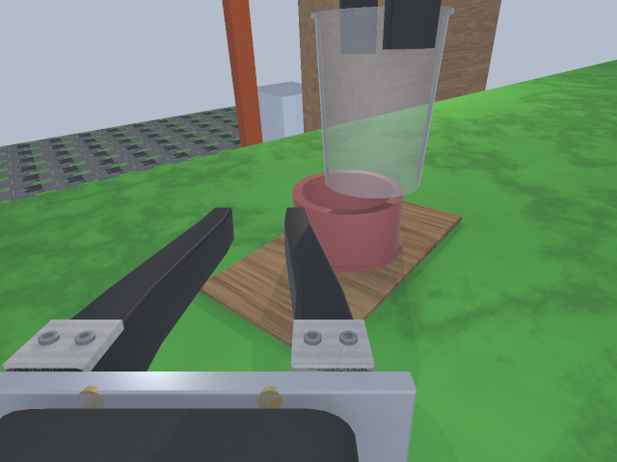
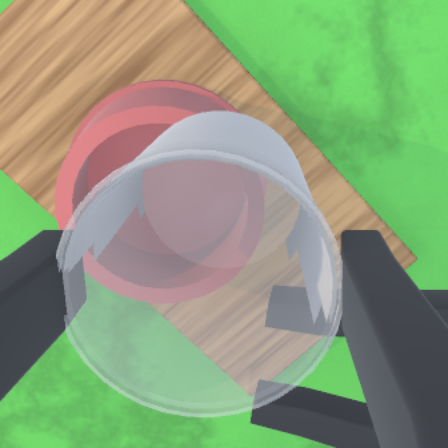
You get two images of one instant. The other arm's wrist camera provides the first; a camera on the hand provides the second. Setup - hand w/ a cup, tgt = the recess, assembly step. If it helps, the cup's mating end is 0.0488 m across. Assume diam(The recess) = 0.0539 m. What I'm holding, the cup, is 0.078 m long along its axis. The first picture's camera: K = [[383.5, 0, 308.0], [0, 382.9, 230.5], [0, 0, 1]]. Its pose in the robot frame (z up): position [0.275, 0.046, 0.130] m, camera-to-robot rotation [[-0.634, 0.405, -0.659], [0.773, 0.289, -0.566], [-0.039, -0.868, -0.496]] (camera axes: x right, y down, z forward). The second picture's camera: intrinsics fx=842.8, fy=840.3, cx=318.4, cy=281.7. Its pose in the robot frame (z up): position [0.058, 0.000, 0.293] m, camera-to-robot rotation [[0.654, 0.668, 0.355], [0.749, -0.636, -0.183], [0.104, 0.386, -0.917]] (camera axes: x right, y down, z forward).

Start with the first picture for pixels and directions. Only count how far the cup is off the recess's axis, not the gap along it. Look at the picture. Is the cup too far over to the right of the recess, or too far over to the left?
right

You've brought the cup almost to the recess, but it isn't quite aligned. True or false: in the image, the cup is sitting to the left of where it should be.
False

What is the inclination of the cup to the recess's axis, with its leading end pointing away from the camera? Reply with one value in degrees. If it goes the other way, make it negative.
-3

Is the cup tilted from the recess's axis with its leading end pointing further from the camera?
No

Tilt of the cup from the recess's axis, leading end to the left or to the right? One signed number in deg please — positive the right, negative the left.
0

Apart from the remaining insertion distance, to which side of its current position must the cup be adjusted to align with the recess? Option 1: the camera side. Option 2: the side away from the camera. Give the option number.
2

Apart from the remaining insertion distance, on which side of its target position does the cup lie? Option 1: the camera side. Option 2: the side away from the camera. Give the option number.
1
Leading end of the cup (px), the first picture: [371, 181]
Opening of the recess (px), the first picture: [347, 189]
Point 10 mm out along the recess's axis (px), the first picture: [347, 173]
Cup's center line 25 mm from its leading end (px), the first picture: [374, 133]
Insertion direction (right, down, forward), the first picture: [0.04, 0.87, 0.50]
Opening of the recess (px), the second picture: [161, 209]
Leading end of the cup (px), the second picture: [222, 193]
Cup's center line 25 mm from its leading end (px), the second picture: [217, 217]
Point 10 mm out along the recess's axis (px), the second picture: [159, 219]
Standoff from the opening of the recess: 11.8 mm
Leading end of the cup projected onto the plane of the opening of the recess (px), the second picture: [222, 182]
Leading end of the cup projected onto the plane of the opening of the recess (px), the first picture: [370, 201]

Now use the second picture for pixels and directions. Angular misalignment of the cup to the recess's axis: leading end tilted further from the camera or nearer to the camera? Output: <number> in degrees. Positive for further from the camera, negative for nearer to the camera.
1

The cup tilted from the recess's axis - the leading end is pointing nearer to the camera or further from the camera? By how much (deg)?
1 deg further
